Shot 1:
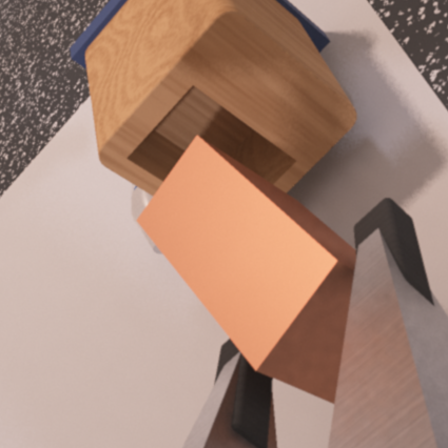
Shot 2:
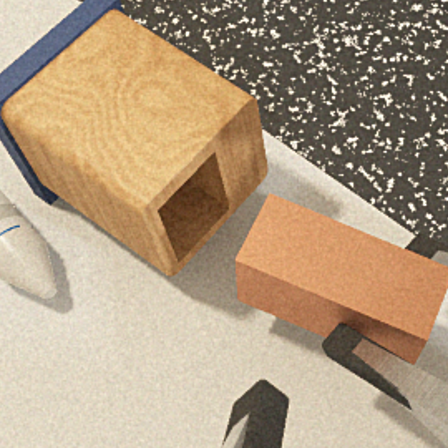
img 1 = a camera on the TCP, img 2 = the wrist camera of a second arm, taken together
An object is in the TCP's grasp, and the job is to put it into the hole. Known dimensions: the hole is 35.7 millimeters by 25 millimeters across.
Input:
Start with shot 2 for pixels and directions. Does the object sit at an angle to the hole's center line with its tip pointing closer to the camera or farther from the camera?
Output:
Closer

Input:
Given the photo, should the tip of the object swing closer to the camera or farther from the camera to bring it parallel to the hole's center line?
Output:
Farther

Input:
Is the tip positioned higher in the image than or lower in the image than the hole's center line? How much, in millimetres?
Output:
Higher, 0.1 mm

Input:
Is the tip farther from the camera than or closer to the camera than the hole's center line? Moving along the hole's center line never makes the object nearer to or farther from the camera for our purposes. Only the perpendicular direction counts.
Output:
Closer

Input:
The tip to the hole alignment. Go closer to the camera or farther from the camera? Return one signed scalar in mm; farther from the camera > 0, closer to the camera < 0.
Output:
2.9

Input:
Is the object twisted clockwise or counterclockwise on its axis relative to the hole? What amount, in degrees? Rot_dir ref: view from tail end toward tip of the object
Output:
0.0°
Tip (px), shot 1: (221, 210)
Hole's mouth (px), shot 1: (214, 159)
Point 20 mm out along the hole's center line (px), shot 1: (229, 204)
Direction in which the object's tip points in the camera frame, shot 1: [-0.49, -0.44, 0.75]
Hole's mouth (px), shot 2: (196, 209)
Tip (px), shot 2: (253, 248)
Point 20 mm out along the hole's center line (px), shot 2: (245, 244)
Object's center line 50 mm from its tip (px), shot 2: (407, 313)
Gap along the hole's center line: 23.8 mm
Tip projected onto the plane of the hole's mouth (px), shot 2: (193, 206)
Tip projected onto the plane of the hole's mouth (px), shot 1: (204, 156)

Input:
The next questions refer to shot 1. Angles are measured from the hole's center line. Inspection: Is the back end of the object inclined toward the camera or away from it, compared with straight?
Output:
The back end is inclined 2.9° toward the camera.

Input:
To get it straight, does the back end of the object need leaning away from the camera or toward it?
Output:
Away from the camera

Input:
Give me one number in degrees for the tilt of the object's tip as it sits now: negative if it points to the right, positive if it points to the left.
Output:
+15.7°

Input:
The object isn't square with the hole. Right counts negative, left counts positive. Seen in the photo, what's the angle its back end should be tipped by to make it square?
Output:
15.7°
